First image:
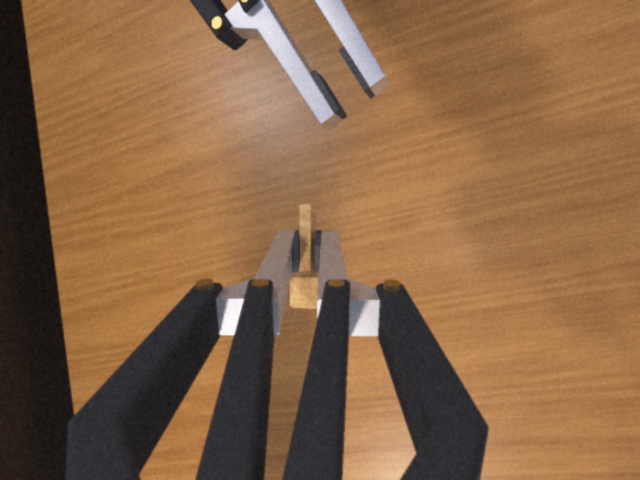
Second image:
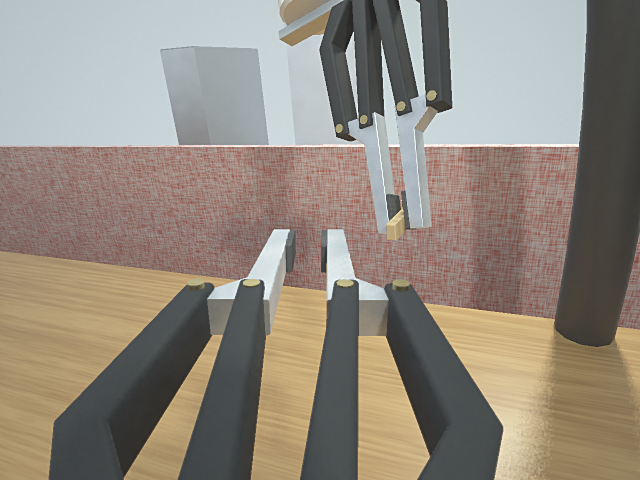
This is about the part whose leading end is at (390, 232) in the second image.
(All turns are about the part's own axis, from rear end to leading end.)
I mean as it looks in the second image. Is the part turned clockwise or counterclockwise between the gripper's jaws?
clockwise
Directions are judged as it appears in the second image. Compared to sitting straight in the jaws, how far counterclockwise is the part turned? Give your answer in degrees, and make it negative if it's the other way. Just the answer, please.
-14
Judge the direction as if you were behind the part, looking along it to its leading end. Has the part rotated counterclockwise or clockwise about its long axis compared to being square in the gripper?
counterclockwise
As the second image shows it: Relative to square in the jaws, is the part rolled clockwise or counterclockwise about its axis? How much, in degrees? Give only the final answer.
14° clockwise
